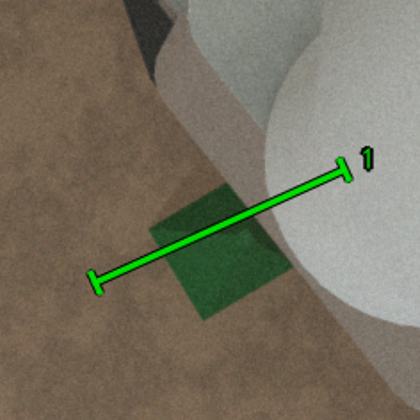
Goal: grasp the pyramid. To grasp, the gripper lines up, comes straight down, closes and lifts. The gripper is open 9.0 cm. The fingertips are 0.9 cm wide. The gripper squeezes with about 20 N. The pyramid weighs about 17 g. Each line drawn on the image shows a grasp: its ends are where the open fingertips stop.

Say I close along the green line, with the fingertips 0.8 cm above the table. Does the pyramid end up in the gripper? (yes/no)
yes
